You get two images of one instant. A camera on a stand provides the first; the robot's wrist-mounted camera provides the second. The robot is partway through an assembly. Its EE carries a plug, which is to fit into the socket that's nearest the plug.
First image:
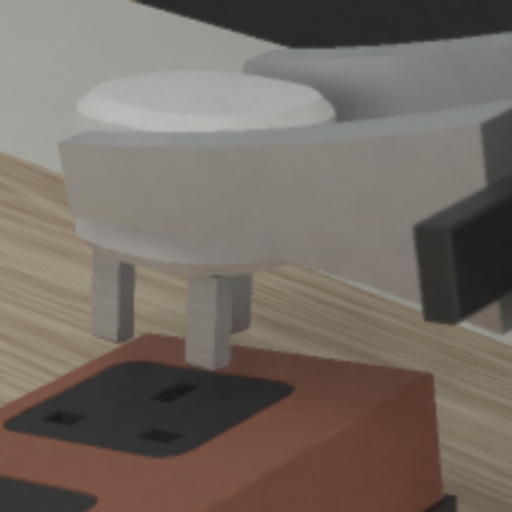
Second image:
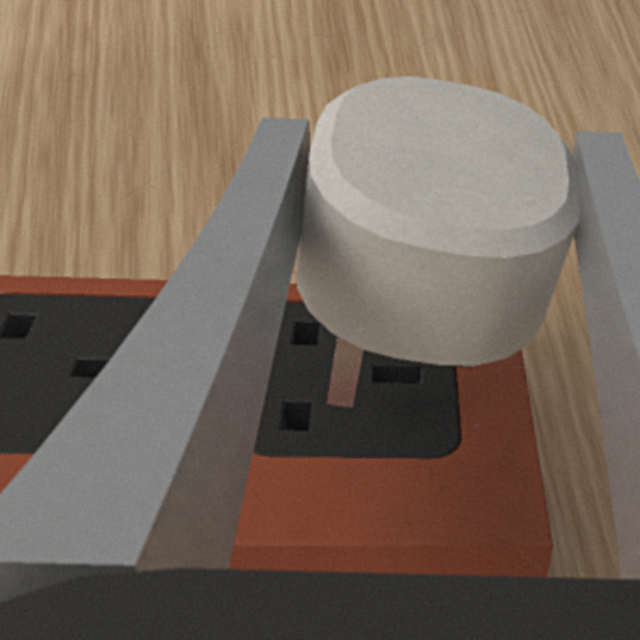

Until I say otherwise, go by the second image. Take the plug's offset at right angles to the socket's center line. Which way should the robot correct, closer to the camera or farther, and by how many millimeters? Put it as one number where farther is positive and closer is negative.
+6 mm
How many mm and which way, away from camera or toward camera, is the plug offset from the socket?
6 mm toward the camera.
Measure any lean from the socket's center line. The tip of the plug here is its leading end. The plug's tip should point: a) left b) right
b
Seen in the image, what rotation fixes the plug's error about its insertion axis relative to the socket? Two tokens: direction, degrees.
anticlockwise 3
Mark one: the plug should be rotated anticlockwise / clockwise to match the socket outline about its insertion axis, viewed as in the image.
anticlockwise
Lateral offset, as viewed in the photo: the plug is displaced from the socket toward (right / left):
Right
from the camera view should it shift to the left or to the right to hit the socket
to the left
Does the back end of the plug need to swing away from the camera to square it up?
Yes
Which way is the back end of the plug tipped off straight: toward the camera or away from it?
The back end is tipped toward the camera.
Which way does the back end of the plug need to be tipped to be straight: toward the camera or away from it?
The back end needs to be tipped away from the camera.
